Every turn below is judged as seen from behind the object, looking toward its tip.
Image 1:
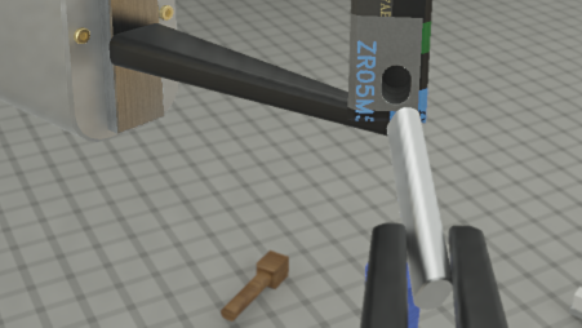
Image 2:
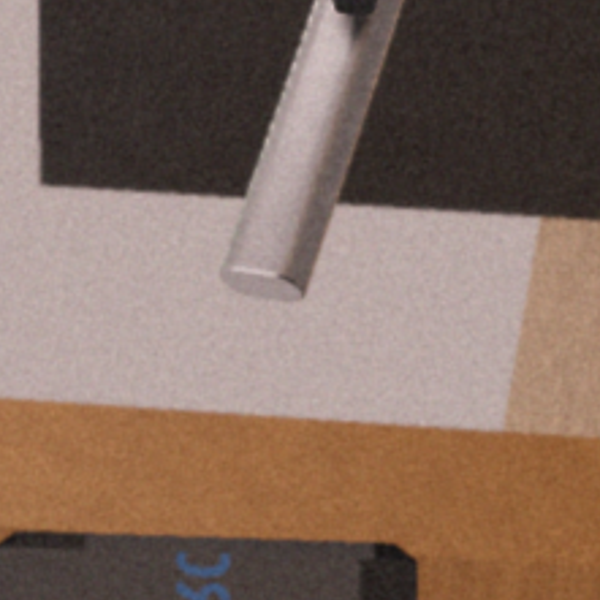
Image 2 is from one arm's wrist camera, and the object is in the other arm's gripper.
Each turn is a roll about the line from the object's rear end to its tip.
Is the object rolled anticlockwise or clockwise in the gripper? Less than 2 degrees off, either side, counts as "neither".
clockwise
